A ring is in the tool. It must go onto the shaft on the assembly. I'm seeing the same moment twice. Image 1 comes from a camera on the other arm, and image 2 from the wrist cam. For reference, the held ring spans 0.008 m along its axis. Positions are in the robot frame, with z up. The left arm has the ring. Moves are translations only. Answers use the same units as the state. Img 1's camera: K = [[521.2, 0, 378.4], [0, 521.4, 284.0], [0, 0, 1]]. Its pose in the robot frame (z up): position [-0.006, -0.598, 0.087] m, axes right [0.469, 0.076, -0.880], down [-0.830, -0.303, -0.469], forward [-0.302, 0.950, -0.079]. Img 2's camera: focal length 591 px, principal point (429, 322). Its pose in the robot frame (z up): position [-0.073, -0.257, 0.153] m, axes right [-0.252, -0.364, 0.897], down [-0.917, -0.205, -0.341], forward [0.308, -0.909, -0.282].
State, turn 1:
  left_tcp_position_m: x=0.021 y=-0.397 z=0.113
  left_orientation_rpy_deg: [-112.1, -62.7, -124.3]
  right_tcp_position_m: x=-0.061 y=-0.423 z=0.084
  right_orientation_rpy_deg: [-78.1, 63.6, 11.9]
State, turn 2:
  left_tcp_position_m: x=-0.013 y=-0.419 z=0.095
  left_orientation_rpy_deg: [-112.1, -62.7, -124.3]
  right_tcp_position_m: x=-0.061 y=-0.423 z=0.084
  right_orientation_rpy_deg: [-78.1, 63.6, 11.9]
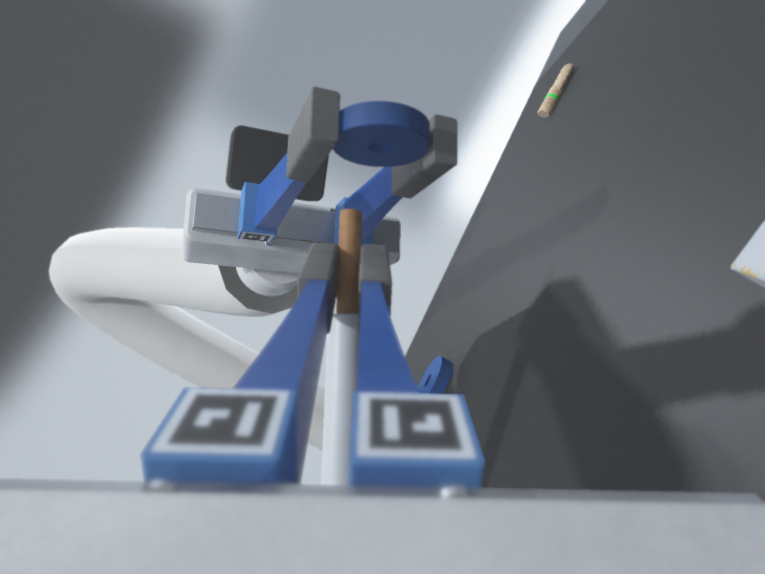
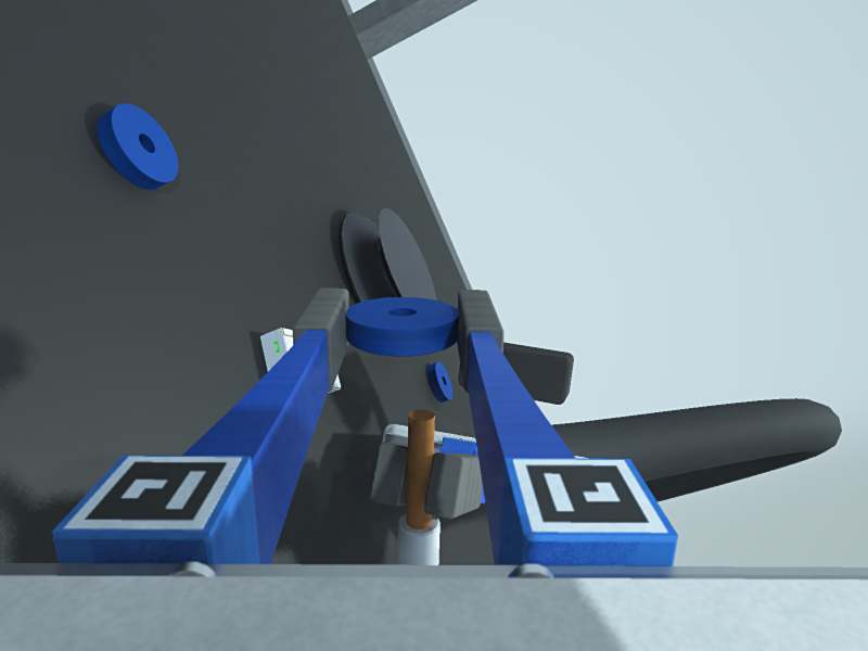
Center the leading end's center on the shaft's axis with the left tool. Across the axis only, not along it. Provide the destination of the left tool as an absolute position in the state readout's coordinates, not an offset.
x=-0.021 y=-0.413 z=0.102

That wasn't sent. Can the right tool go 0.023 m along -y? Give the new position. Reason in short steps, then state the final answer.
Now at x=-0.061 y=-0.423 z=0.084
Move by x=0.000 y=-0.023 z=0.000
x: -0.061 + 0.000 = -0.061
y: -0.423 - 0.023 = -0.446
z: 0.084 + 0.000 = 0.084
=> x=-0.061 y=-0.446 z=0.084

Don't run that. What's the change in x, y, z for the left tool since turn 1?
x=-0.034 y=-0.022 z=-0.018
